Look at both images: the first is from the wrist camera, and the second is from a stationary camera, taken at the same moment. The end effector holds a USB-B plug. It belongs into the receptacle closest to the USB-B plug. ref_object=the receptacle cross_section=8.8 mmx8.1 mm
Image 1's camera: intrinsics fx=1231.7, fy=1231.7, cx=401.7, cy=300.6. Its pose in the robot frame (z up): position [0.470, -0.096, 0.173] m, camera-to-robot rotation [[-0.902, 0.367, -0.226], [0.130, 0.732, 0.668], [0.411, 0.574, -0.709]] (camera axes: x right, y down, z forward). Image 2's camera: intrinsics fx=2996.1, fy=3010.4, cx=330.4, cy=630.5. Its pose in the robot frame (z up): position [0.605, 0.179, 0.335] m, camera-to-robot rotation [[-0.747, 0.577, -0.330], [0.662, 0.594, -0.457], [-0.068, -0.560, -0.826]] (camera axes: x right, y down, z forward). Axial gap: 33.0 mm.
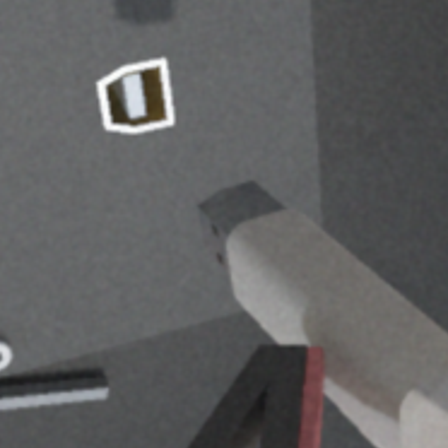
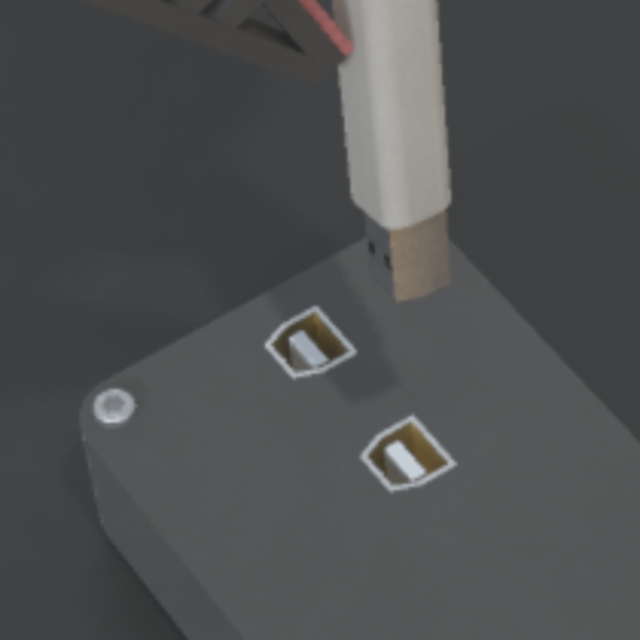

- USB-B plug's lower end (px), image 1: (228, 218)
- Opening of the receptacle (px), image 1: (136, 98)
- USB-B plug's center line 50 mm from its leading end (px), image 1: (442, 419)
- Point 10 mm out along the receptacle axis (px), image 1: (155, 133)
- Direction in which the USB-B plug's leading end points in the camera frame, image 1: [-0.48, -0.40, 0.78]
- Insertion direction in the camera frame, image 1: [-0.41, -0.57, 0.71]
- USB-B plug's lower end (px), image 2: (408, 280)
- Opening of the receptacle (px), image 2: (404, 456)
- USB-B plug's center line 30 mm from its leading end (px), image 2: (390, 74)
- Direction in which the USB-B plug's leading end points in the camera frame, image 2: [0.09, 0.71, 0.70]
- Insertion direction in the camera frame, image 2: [0.07, 0.56, 0.83]
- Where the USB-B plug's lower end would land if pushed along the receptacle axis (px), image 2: (419, 445)
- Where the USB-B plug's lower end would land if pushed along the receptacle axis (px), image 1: (154, 92)
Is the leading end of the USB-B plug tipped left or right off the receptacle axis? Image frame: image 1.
Left
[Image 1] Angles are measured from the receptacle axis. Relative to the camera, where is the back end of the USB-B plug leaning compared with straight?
Toward the camera
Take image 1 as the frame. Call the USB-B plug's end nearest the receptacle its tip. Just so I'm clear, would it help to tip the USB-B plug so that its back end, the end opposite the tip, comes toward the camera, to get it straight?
No
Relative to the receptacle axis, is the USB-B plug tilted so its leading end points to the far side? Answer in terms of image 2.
No
